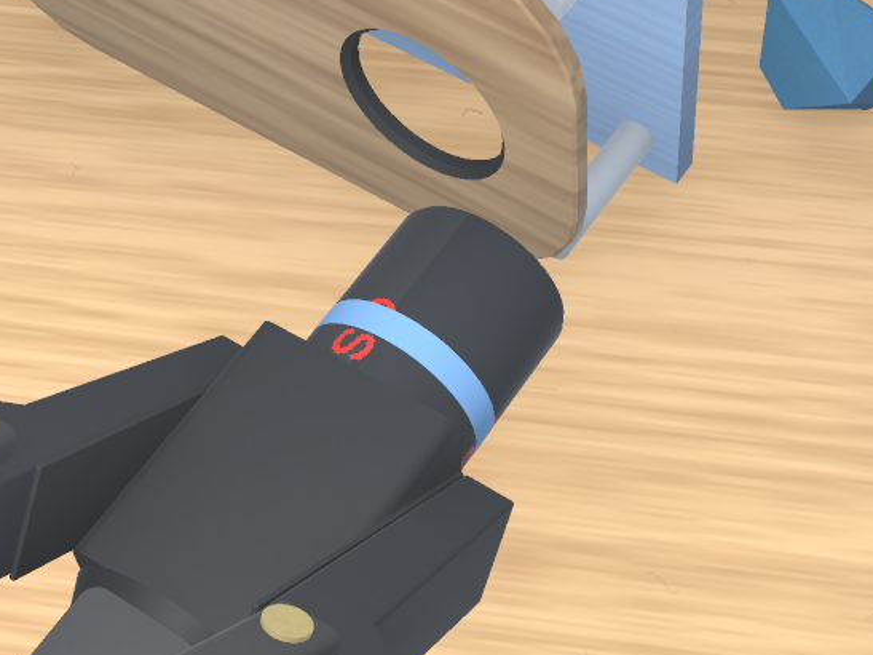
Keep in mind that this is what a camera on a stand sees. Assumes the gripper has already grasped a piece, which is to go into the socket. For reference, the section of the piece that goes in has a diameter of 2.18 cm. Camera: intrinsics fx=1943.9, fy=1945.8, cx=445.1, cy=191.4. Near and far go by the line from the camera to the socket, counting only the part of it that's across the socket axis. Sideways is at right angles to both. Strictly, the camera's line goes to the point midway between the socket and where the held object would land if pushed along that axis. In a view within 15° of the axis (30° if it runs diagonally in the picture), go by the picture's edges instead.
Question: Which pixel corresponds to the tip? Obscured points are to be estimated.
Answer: (485, 272)
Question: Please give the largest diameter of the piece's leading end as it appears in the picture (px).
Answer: 183 px
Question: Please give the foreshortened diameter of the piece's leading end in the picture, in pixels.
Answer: 85 px
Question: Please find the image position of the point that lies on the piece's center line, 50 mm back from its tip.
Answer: (216, 621)
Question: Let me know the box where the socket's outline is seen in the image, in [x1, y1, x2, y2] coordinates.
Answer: [346, 35, 497, 174]
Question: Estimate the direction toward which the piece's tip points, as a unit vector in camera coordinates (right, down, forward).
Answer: [0.55, -0.68, 0.48]
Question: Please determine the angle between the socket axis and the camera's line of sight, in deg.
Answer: 61 degrees
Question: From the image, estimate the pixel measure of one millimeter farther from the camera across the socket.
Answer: 4.1
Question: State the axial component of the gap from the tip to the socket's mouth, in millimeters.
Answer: 16 mm
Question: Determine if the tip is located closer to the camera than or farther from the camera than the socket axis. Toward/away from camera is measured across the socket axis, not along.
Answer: Closer
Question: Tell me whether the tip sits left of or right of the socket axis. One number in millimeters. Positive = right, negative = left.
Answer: 18
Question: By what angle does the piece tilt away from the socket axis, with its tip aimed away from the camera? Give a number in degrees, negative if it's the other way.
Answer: 1
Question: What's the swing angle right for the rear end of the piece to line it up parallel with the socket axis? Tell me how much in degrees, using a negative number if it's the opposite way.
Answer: -1
